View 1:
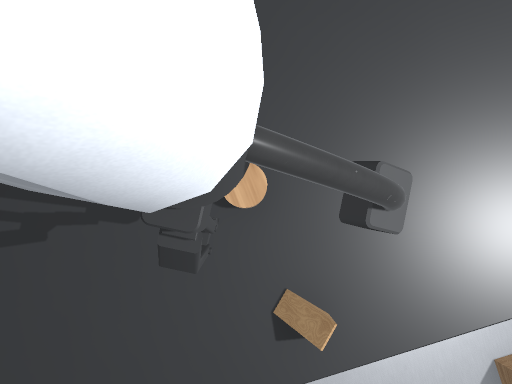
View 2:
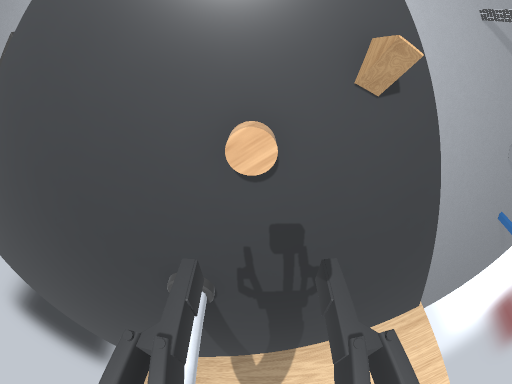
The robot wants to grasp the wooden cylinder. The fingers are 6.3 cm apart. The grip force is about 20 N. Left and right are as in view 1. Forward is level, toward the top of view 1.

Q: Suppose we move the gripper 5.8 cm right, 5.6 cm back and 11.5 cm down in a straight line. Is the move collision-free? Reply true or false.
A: true
